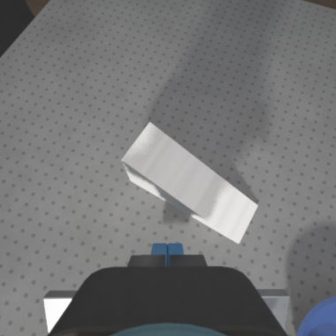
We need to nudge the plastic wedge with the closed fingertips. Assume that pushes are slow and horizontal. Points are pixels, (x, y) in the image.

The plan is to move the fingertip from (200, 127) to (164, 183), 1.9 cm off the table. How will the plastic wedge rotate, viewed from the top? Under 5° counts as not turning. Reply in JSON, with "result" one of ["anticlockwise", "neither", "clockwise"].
{"result": "anticlockwise"}
